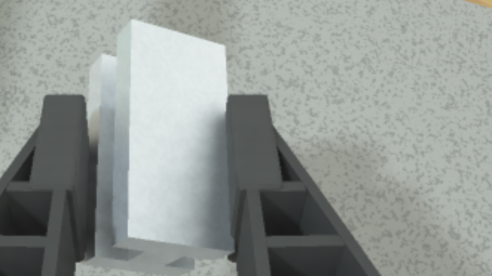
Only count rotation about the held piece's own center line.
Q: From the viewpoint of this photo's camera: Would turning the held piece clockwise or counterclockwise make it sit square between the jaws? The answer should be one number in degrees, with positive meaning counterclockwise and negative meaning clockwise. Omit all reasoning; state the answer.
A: 27.2

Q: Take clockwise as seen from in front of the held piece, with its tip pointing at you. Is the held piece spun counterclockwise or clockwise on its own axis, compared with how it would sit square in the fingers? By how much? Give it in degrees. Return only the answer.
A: counterclockwise, 27.2°

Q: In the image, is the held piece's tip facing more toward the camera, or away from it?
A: away

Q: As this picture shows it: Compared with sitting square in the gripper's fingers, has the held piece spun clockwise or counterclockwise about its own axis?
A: clockwise
